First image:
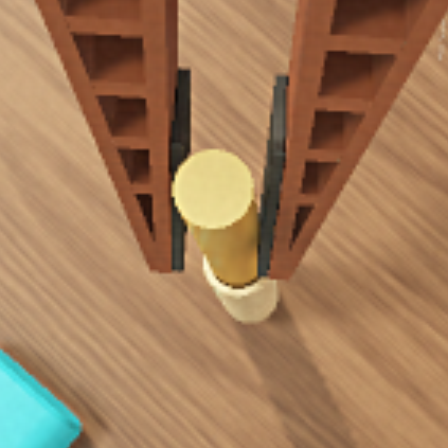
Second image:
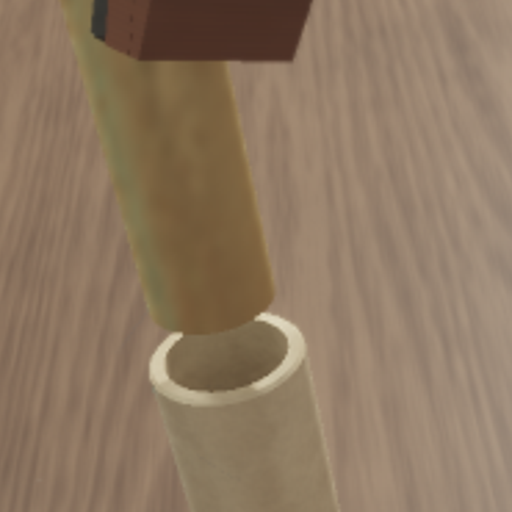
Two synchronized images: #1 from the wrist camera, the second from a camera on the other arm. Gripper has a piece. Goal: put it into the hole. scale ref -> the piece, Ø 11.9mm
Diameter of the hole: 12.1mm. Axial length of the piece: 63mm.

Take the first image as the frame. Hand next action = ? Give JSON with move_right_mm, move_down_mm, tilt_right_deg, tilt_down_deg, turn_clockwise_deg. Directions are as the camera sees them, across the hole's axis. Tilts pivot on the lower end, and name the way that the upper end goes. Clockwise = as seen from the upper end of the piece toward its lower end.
{"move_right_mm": 0.0, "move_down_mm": 0.0, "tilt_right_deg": 0, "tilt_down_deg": 0, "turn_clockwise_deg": 0}
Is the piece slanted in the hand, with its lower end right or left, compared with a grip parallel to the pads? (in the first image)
right
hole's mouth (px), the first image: (238, 261)
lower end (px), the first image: (236, 256)
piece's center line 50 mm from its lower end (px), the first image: (219, 206)
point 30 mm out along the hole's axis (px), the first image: (229, 237)
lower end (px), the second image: (212, 298)
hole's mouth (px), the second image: (226, 353)
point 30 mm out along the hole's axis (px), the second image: (151, 59)
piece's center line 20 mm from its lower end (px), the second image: (162, 99)
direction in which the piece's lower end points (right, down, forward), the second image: [0.07, 0.75, 0.65]
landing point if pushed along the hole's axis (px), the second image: (226, 353)
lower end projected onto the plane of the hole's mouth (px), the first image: (238, 260)
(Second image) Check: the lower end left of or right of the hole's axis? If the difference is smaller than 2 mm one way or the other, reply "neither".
neither
